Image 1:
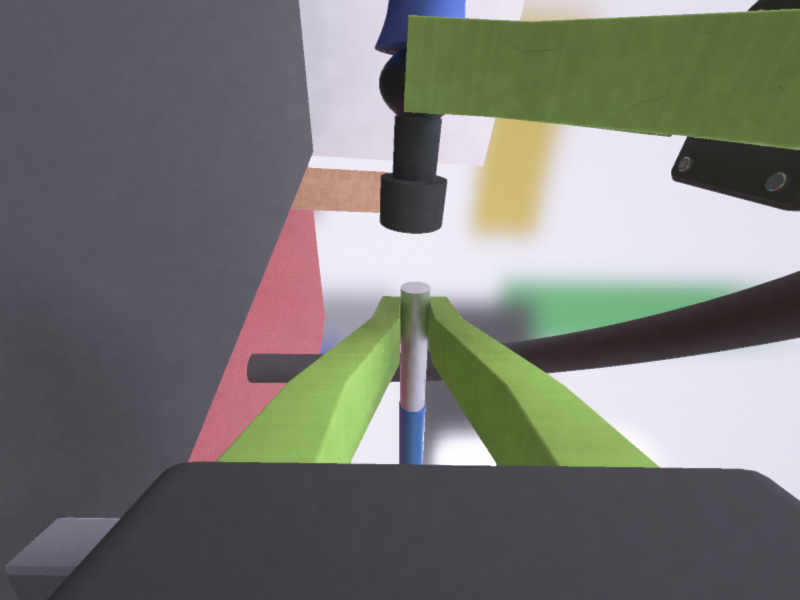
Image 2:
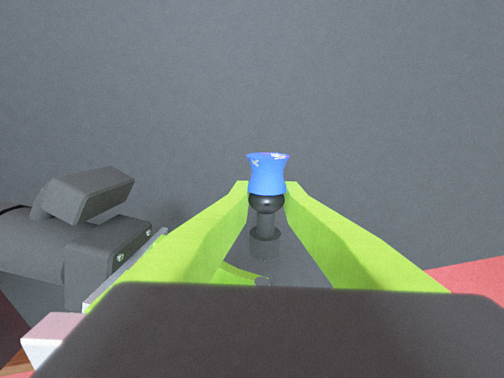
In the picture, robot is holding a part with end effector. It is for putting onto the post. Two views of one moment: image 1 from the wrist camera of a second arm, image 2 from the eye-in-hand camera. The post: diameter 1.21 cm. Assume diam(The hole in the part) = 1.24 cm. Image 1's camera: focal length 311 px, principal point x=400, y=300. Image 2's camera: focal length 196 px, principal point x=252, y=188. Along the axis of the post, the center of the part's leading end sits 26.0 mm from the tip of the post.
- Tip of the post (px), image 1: x=415, y=287
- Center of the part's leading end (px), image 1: x=410, y=223
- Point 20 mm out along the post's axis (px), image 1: x=416, y=238
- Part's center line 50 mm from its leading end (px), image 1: x=423, y=50
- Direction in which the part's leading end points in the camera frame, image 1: [-0.05, 0.85, 0.52]
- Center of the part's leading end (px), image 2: x=264, y=250
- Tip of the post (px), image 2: x=262, y=281
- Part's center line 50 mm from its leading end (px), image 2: x=266, y=187
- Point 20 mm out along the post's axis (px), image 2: x=265, y=259
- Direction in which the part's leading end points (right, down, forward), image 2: [-0.01, 0.95, 0.32]
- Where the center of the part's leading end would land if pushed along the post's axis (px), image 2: x=261, y=279
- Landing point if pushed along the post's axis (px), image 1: x=409, y=288
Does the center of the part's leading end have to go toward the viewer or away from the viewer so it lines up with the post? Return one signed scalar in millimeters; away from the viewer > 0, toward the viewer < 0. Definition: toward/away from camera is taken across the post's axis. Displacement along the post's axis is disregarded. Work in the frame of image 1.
0.9
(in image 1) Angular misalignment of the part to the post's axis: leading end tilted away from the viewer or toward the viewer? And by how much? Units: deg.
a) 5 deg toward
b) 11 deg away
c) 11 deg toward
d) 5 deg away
d
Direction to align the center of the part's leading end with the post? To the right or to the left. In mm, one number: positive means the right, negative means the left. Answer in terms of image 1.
2.3
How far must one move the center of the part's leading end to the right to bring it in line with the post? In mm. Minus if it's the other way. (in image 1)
2.3
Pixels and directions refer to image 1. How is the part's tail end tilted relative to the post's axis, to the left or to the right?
Right
